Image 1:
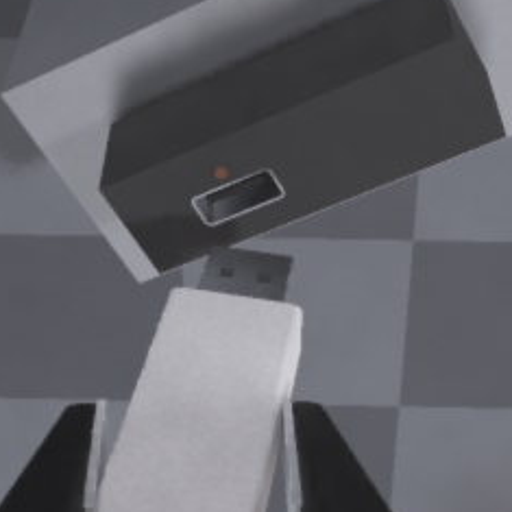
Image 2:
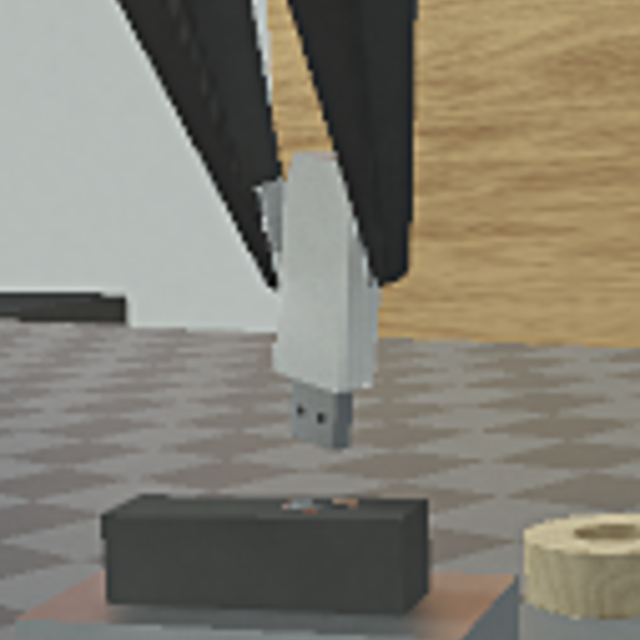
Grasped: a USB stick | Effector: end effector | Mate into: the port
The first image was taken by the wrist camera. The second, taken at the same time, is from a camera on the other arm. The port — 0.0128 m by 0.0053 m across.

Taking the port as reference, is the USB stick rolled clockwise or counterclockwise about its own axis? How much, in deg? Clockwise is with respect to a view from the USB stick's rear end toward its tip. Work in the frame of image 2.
28.4° clockwise
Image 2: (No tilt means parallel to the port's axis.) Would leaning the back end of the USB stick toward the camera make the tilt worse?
Yes
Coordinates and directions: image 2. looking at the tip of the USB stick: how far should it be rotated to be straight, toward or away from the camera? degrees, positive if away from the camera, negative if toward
-8.4°
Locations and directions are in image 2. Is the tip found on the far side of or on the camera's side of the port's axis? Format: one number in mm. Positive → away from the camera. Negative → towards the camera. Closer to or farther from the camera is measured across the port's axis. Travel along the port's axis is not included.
3.5
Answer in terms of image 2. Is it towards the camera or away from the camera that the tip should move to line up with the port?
Towards
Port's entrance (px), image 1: (238, 197)
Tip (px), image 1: (252, 262)
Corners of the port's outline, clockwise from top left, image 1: (192, 200), (267, 169), (283, 194), (209, 224)
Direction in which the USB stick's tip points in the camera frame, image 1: [0.22, -0.45, 0.86]
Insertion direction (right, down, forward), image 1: [0.04, -0.48, 0.88]
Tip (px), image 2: (318, 442)
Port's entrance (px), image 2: (319, 505)
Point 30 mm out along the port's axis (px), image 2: (311, 343)
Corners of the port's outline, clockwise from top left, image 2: (282, 508), (291, 502), (357, 503), (349, 509)
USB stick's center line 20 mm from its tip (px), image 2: (325, 336)
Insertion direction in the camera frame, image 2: [0.08, 0.97, 0.23]
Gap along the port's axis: 11.3 mm
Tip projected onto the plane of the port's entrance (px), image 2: (321, 501)
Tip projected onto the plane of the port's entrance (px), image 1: (253, 212)
